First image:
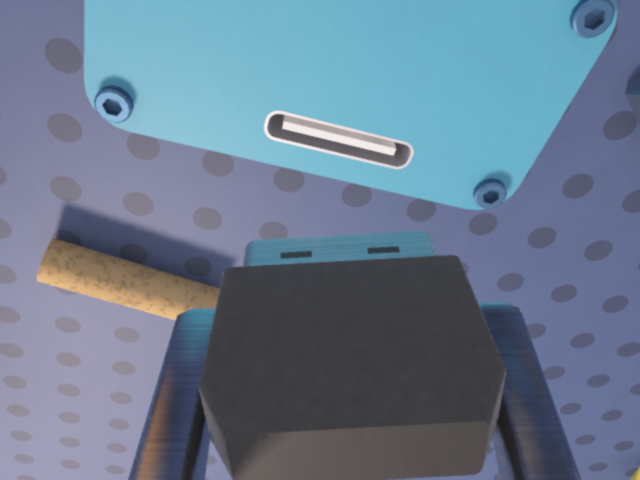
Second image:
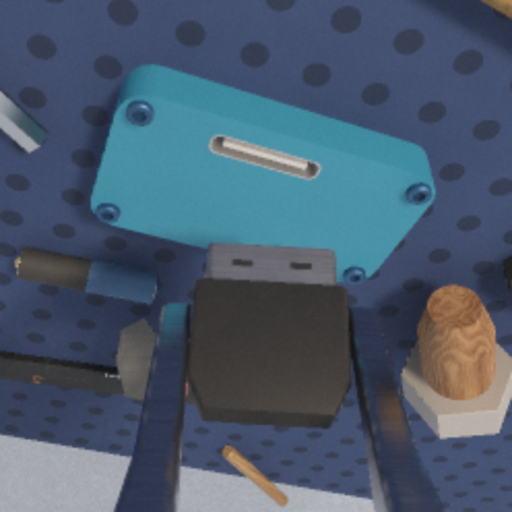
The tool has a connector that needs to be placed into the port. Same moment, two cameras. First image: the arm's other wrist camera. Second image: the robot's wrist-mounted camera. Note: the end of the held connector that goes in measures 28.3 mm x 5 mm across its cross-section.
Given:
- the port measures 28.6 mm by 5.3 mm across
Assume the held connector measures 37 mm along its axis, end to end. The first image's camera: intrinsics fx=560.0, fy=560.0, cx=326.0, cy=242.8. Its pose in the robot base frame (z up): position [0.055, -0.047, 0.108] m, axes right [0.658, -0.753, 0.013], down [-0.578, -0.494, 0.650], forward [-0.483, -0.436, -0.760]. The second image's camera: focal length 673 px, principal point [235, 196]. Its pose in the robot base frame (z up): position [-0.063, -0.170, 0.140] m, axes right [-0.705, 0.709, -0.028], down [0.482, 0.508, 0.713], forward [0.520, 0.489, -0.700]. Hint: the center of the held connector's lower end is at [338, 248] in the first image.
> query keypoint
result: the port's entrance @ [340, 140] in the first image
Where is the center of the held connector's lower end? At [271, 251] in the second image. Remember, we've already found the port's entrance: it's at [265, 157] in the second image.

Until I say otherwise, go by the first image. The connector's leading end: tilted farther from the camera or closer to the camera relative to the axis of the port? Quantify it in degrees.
8 degrees farther
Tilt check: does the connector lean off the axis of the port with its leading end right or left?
Left
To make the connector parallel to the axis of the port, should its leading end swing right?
Yes
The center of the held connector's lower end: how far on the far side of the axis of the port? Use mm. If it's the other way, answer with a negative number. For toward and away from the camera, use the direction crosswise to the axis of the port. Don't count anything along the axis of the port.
0
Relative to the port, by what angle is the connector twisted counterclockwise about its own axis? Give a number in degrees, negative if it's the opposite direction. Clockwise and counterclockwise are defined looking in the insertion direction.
18
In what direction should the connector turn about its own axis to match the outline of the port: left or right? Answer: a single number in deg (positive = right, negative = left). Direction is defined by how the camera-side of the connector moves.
18
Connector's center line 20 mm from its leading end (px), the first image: [346, 337]
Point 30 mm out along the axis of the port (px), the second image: [265, 248]
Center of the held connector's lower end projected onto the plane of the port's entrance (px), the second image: [270, 156]
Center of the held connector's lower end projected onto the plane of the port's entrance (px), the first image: [333, 143]
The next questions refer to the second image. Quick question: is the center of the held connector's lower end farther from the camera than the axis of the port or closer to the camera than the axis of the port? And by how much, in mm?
0 mm
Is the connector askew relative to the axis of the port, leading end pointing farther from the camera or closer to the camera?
Closer
